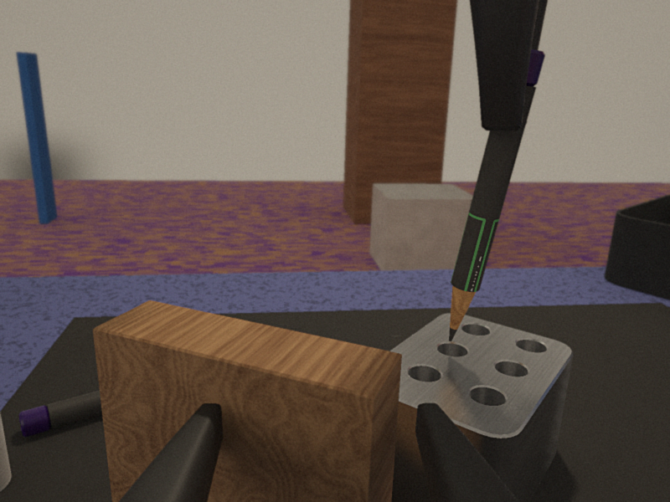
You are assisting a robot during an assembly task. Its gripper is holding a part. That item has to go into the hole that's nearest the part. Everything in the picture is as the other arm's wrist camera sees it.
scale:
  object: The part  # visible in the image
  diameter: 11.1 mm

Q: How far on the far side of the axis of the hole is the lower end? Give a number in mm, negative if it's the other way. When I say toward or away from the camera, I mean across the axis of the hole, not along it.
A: -5.2

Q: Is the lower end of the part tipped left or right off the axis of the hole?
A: left

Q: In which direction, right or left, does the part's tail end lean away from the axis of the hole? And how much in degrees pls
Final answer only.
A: right, 8 deg

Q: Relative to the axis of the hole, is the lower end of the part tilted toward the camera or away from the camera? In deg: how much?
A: away, 3 deg

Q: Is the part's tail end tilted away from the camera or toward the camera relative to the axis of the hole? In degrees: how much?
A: toward, 3 deg

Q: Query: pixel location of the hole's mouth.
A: (452, 348)

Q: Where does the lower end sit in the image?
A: (450, 340)

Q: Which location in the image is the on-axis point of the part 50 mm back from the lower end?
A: (481, 223)

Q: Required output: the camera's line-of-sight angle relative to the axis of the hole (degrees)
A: 64 deg

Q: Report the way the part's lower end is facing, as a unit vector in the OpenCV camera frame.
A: [-0.15, 0.92, 0.37]

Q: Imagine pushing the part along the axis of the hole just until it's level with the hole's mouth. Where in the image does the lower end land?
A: (448, 354)

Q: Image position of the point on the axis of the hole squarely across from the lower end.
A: (453, 335)
